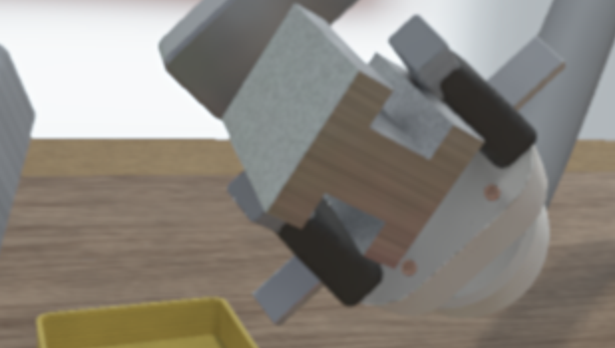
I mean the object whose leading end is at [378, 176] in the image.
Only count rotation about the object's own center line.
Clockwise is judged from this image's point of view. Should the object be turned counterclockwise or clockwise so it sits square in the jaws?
Clockwise
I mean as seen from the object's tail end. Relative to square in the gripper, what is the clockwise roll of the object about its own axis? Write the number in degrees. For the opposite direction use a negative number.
16
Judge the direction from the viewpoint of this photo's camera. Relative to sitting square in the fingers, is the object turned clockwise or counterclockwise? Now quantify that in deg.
16° counterclockwise
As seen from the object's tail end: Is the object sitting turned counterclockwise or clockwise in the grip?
Clockwise
